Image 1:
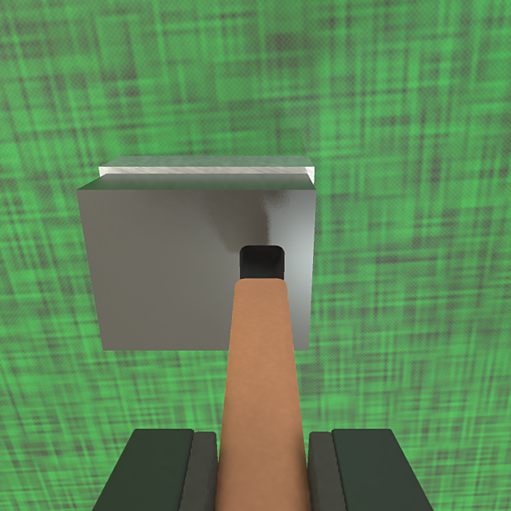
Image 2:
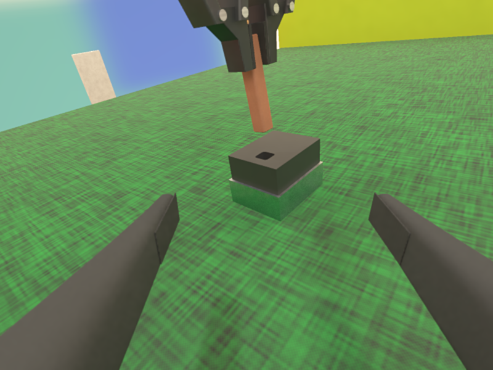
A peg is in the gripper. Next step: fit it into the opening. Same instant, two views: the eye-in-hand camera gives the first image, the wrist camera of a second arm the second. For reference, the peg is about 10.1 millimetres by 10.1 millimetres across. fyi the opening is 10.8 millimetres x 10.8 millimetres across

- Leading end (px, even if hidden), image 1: (260, 299)
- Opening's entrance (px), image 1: (262, 266)
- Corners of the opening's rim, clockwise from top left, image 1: (239, 245), (284, 245), (284, 286), (240, 286)
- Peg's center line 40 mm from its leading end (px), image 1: (262, 495)
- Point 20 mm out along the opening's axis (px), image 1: (261, 306)
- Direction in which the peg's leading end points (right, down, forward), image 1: [-0.01, -0.47, 0.88]
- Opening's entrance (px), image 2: (264, 155)
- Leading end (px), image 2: (263, 129)
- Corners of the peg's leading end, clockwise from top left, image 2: (253, 132), (262, 127), (273, 127), (264, 132)
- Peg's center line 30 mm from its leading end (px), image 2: (254, 81)
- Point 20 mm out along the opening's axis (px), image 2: (262, 127)
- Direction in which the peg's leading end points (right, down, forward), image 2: [0.21, 0.87, 0.46]
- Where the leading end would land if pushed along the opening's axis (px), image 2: (266, 155)
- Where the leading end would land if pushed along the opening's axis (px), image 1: (261, 263)
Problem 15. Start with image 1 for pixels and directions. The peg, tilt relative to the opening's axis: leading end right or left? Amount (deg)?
Left, 0.5 degrees
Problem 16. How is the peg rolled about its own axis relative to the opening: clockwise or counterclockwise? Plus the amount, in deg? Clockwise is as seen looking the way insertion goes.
0.0 degrees
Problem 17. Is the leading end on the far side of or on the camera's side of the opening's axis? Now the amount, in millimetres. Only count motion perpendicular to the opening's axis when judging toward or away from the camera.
Camera's side, 0.9 mm
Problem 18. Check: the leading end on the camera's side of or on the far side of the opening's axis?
Camera's side
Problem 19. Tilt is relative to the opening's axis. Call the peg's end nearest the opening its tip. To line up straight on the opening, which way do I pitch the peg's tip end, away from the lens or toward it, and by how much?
Away from the lens, 6.2°
